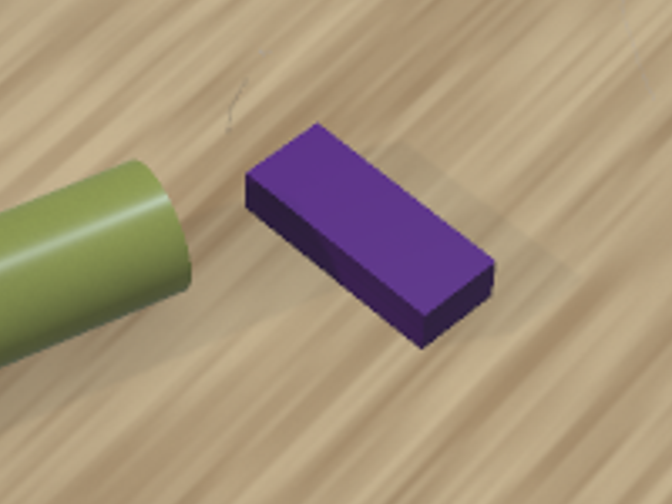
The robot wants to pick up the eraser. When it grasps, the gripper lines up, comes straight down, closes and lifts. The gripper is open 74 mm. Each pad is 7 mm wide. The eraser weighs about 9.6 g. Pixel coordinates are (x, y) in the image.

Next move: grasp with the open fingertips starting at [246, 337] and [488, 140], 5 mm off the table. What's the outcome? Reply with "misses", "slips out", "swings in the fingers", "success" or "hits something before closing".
success
